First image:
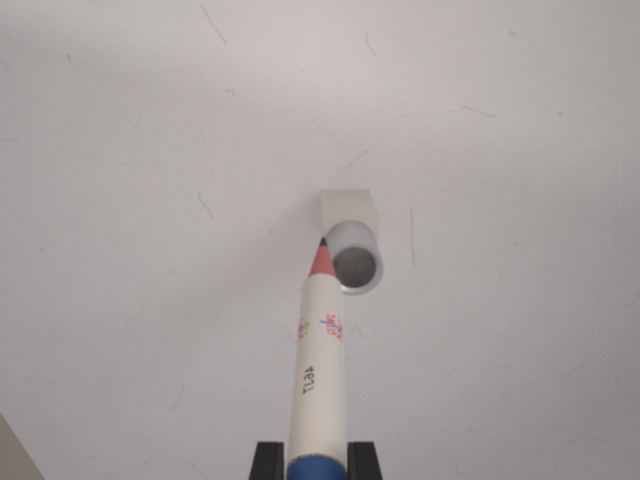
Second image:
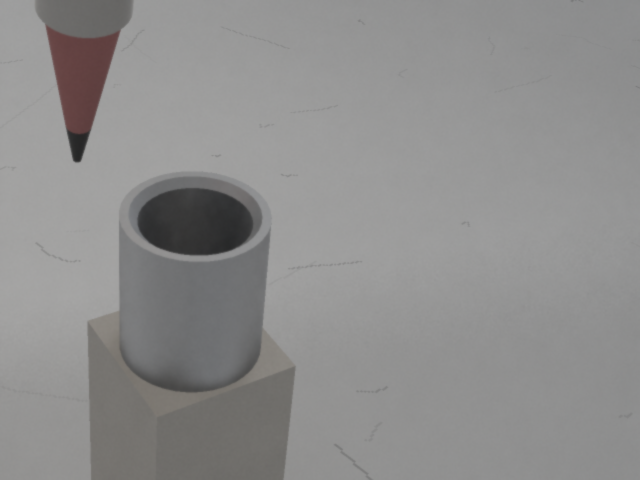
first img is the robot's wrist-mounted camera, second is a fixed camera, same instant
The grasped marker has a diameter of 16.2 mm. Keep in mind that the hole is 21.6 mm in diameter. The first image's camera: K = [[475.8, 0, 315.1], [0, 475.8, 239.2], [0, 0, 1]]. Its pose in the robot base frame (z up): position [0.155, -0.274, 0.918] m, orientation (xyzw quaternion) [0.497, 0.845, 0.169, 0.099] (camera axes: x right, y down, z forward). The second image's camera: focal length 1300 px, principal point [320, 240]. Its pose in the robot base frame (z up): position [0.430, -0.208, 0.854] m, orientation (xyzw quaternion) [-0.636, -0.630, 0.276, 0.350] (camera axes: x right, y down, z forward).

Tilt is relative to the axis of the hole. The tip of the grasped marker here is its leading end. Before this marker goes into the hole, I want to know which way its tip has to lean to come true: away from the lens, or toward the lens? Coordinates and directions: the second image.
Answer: Toward the lens

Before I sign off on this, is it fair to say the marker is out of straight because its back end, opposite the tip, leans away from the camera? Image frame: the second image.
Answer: No

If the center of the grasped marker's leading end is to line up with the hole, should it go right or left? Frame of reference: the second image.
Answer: right

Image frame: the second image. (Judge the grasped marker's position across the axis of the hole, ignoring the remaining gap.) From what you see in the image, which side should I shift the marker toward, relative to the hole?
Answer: The right

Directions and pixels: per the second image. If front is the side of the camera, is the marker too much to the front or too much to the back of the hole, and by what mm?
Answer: Too much to the back, 10 mm.

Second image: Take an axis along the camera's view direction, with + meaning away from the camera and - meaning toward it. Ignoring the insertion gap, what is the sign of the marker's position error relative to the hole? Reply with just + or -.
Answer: +
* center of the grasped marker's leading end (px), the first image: [323, 238]
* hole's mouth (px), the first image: [354, 270]
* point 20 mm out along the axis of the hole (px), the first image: [357, 289]
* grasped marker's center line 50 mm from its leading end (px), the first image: [321, 313]
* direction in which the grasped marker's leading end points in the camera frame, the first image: [0.03, -0.56, 0.83]
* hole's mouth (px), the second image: [195, 214]
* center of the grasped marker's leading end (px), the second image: [77, 159]
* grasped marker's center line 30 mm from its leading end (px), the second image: [82, 35]
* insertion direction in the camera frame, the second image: [-0.09, 0.79, 0.60]
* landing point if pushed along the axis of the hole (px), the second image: [77, 181]
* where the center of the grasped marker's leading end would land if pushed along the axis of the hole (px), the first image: [323, 234]

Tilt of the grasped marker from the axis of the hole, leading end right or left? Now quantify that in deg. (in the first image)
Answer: right, 3°

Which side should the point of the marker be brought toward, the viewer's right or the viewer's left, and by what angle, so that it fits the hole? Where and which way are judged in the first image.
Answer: The viewer's left, 3°

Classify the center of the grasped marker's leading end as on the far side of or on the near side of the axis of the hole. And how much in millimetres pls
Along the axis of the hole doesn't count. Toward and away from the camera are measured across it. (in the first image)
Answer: near side, 20 mm

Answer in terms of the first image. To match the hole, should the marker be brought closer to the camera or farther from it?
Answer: Farther
